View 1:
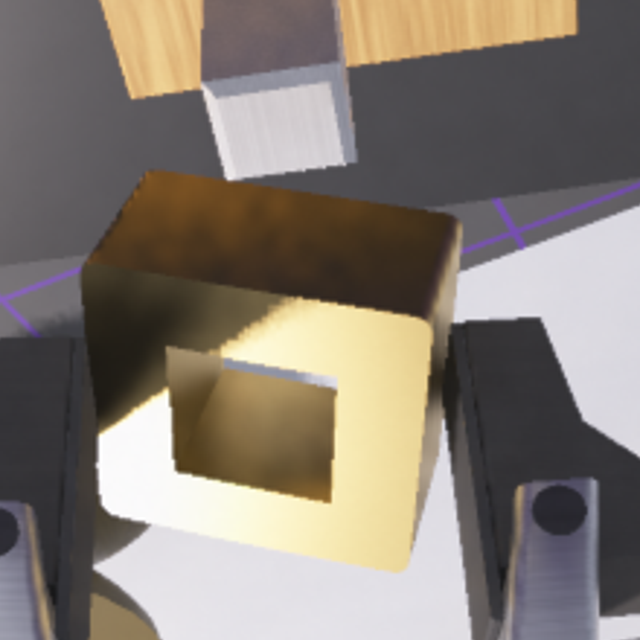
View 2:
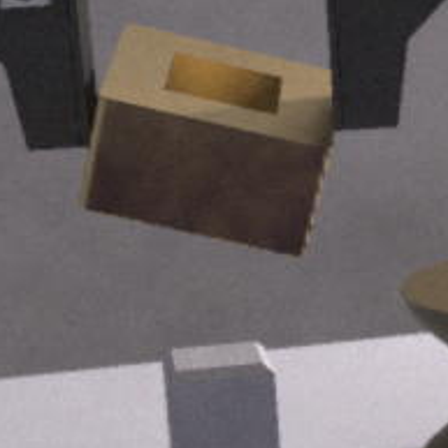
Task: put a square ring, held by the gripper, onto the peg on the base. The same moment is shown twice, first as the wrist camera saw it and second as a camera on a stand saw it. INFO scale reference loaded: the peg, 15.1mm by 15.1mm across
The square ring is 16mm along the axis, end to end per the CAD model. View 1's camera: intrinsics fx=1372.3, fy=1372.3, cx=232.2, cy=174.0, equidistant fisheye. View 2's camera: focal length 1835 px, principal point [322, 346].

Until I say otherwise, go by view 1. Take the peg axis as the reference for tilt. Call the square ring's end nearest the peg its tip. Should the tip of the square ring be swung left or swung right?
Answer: It should be swung left.
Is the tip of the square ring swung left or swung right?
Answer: It's swung right.
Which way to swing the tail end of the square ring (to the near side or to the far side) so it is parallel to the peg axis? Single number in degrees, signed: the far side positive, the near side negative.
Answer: 14
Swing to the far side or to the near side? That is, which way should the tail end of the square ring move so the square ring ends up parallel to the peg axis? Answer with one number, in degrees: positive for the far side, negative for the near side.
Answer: 14
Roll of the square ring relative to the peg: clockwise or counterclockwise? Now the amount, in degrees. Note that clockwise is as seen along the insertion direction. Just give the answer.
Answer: Clockwise, 8 deg
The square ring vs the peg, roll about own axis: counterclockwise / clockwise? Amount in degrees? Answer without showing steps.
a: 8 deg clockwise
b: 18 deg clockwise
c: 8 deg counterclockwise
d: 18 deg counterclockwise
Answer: a
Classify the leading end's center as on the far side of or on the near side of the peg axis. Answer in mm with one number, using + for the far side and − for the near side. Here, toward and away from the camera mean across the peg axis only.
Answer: 4.3
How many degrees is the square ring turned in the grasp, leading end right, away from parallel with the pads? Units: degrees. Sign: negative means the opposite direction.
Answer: 17
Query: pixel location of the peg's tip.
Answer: [281, 131]
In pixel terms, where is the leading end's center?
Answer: [297, 321]
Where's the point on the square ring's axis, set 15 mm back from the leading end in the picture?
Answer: [255, 417]
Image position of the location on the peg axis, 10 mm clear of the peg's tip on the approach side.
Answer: [285, 196]
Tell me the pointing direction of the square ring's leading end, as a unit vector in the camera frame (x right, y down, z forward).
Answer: [0.29, -0.51, 0.81]
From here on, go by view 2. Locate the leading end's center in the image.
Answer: [200, 190]
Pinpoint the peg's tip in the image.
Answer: [216, 355]
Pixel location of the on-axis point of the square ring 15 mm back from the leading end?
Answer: [222, 92]
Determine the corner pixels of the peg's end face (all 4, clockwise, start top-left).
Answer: [170, 349], [254, 341], [263, 362], [175, 370]
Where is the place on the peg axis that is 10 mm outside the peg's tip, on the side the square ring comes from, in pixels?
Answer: [210, 288]
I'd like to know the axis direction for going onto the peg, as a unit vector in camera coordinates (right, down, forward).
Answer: [0.06, 0.96, 0.25]
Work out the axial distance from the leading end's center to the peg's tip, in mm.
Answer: 23.4 mm
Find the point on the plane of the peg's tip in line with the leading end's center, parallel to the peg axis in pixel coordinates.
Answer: [213, 348]
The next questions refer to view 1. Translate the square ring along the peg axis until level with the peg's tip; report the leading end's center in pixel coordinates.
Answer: [288, 159]
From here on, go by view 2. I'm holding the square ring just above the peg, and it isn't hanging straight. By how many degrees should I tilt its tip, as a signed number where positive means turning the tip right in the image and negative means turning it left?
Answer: 16°
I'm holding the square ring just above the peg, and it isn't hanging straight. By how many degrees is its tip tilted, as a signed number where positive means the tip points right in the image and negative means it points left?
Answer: -16°
